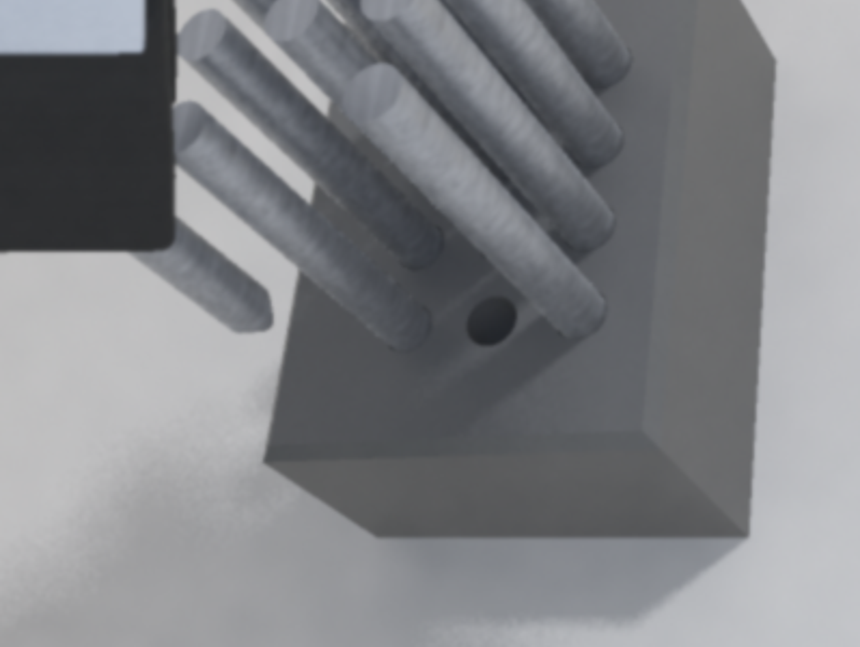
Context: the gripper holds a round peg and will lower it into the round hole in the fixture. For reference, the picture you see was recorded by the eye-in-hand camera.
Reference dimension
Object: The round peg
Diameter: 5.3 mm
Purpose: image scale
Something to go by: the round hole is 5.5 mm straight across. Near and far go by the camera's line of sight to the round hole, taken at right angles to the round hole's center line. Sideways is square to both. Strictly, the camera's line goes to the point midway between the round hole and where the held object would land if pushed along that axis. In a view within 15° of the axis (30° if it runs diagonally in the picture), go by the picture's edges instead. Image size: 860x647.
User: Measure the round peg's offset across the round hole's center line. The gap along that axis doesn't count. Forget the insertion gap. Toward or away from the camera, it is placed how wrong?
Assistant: Too far away from the camera
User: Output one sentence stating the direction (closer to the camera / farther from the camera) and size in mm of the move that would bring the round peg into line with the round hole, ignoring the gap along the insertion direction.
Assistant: Move it 9 mm closer to the camera.
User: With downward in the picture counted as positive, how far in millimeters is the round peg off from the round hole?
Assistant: +15 mm
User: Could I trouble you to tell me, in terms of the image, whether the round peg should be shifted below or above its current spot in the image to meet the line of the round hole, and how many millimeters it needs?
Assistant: Above, 15 mm
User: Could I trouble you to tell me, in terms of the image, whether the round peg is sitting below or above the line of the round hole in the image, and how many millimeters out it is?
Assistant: Below, 15 mm
